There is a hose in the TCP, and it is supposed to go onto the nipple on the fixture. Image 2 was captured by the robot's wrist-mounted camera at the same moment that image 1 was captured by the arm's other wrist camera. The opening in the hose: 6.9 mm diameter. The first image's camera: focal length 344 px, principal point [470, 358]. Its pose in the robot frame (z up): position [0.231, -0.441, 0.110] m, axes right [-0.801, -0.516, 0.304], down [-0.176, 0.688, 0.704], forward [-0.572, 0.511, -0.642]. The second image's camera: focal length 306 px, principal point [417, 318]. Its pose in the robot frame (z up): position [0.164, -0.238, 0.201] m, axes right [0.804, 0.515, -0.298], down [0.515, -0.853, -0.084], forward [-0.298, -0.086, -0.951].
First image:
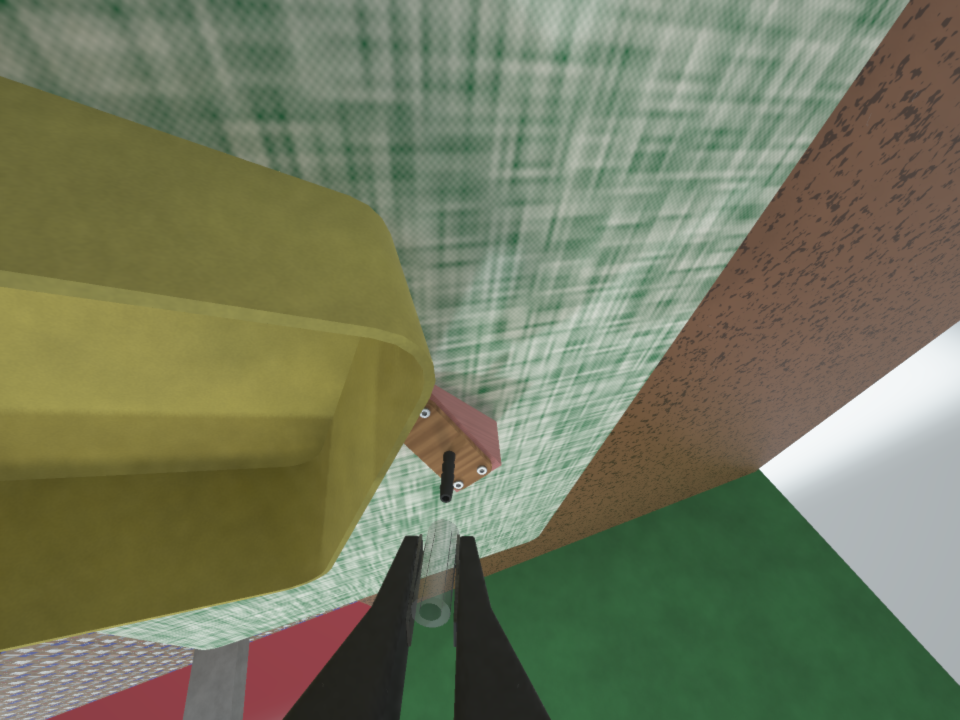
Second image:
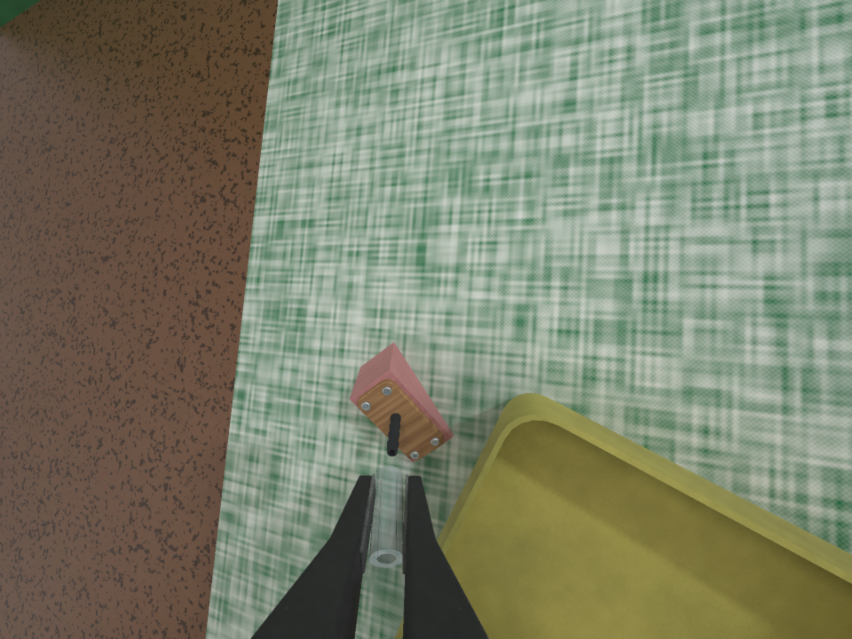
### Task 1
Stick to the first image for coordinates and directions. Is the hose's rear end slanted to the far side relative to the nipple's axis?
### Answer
No
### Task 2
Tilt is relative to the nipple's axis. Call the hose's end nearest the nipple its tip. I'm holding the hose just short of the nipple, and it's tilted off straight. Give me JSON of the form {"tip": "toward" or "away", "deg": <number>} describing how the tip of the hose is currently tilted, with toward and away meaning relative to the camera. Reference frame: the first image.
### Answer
{"tip": "away", "deg": 8.9}
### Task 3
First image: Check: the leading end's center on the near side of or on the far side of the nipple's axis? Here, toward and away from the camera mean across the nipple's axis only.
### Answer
Far side
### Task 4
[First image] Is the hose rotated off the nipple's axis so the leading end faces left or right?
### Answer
Right
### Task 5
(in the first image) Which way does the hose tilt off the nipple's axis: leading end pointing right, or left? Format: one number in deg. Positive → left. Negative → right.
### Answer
-3.6
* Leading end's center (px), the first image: [443, 532]
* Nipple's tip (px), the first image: [445, 498]
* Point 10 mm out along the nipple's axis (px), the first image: [444, 517]
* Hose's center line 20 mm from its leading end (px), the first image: [436, 575]
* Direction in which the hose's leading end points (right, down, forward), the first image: [0.05, -0.26, 0.96]
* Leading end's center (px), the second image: [389, 474]
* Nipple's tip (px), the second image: [392, 452]
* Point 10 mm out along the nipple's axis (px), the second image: [390, 468]
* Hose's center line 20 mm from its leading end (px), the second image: [387, 520]
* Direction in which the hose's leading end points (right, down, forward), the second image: [-0.05, -0.46, 0.89]
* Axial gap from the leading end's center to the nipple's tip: 15 mm
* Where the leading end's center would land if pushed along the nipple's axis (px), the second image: [391, 449]
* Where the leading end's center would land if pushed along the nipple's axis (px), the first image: [446, 501]
